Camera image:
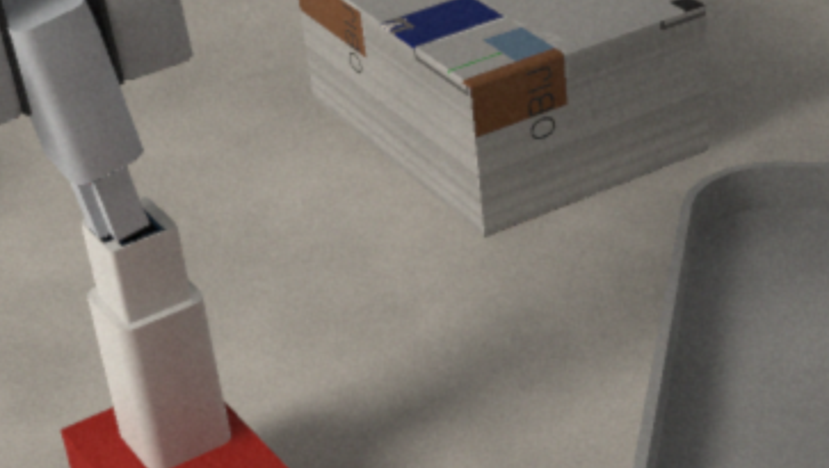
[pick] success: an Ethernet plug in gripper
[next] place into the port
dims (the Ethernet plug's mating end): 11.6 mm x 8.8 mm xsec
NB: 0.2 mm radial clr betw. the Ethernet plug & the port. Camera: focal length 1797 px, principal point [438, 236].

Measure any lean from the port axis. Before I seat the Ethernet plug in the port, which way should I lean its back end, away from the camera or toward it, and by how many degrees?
Away from the camera, by 3 degrees.

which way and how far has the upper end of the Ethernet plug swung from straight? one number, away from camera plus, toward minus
-3°

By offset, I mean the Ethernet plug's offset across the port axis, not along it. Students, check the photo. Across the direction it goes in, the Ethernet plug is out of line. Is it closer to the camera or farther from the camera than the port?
Closer

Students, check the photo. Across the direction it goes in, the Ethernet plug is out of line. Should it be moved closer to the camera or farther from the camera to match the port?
Farther

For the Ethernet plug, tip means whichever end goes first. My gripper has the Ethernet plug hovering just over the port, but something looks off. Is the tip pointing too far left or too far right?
Too far right.

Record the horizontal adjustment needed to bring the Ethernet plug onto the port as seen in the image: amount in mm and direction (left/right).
1.3 mm right
